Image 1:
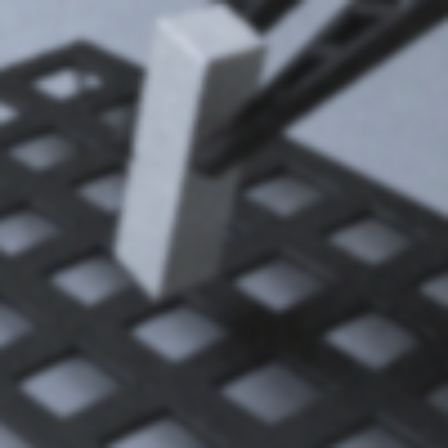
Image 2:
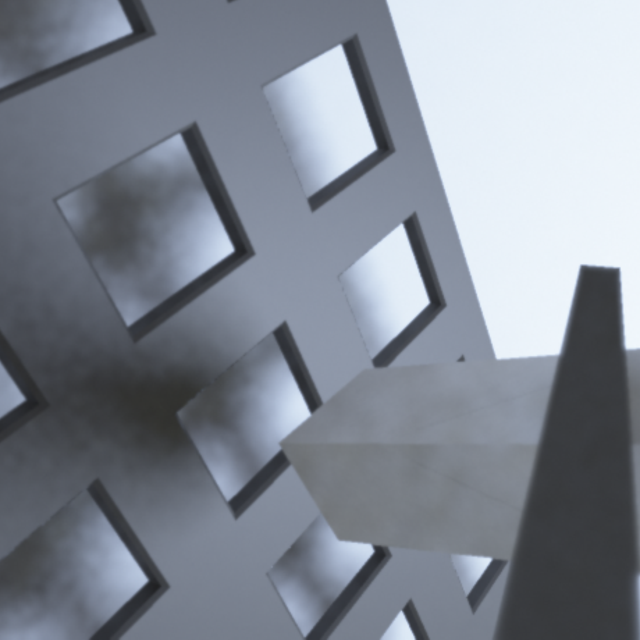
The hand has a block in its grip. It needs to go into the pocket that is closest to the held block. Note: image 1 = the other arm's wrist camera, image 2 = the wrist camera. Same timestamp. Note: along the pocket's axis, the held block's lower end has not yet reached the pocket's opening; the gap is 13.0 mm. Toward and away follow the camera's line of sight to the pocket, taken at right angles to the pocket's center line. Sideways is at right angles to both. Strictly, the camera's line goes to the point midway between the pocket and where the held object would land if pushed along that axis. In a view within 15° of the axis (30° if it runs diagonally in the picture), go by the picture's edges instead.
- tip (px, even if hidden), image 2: (348, 452)
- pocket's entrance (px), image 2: (261, 418)
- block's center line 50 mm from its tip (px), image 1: (204, 73)
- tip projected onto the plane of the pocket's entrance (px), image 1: (166, 320)
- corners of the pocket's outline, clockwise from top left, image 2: (180, 413), (284, 325), (328, 422), (237, 514)
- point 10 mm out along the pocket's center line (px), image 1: (178, 284)
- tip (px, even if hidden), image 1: (164, 267)
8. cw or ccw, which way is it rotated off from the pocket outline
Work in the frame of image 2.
cw
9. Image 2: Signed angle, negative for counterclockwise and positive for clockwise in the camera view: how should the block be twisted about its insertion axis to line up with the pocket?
-4°
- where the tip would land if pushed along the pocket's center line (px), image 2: (275, 431)
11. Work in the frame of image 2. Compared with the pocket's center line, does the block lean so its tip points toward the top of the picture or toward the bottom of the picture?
down
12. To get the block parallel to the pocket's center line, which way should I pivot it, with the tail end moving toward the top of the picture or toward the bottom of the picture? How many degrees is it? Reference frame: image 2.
down, 9 degrees
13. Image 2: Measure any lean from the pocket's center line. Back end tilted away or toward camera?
toward
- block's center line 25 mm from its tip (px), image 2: (493, 454)
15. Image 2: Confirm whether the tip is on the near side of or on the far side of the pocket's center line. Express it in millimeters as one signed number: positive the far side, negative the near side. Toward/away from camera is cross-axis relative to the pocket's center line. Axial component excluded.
3.2
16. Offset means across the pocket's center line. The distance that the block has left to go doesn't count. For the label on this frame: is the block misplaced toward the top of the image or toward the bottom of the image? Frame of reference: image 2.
Bottom
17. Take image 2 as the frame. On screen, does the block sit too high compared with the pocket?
No
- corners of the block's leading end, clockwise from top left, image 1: (119, 257), (172, 237), (209, 278), (156, 298)
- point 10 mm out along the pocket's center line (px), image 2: (317, 434)
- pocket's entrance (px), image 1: (179, 325)
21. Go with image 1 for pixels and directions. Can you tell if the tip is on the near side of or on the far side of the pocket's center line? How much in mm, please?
far side, 1.8 mm
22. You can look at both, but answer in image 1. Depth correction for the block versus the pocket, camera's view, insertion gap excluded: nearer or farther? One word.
nearer
